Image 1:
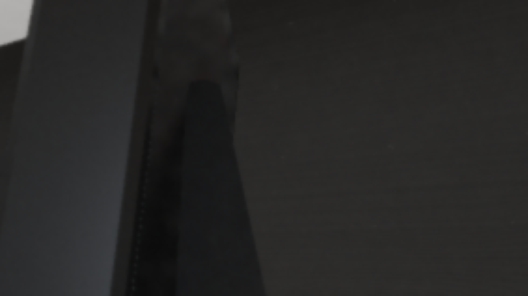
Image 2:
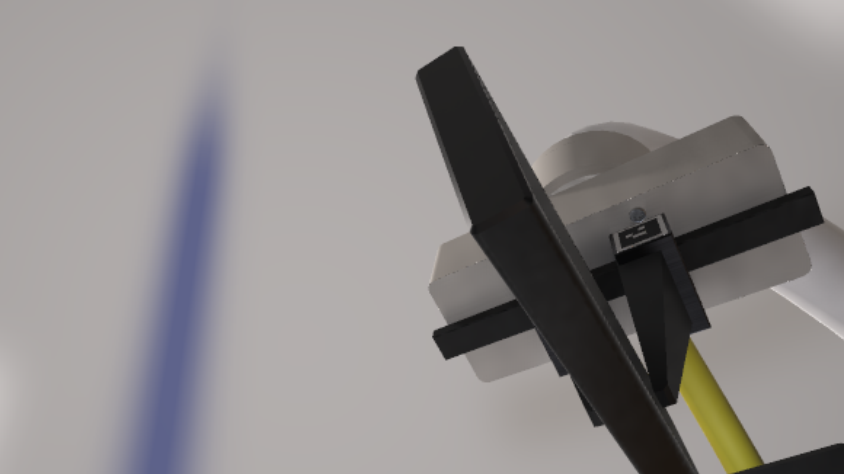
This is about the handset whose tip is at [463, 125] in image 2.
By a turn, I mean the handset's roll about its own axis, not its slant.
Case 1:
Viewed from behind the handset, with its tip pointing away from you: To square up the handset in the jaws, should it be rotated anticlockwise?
Yes
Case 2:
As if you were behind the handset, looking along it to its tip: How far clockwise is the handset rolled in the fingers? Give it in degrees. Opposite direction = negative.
7
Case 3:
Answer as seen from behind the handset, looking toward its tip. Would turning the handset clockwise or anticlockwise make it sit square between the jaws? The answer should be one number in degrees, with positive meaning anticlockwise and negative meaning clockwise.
7
